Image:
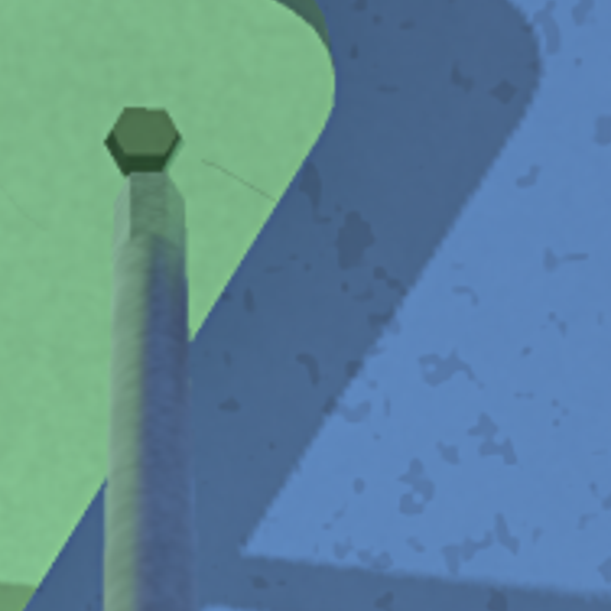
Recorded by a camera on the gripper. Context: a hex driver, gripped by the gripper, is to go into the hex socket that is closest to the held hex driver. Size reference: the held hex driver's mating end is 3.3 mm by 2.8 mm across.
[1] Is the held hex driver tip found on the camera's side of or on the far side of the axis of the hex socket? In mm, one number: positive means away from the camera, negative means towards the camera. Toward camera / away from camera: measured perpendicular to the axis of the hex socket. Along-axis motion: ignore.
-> -0.4
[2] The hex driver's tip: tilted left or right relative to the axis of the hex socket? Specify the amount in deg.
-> 1° left
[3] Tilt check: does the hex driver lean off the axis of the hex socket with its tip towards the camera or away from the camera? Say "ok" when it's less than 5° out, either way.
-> ok
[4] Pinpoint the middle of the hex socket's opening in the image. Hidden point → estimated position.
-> (144, 142)
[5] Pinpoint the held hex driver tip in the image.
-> (149, 200)
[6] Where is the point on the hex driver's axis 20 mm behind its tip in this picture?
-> (149, 349)
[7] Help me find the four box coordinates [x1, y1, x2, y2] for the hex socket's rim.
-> [106, 107, 182, 177]
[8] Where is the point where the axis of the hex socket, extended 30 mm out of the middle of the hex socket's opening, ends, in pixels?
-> (133, 347)
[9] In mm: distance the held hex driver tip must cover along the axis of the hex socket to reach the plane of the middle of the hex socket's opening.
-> 10.8 mm
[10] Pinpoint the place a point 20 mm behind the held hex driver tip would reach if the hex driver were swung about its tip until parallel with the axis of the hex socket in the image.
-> (142, 345)
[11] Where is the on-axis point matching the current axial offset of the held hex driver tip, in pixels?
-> (141, 208)
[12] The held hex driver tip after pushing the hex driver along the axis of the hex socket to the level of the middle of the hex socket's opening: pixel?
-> (152, 135)
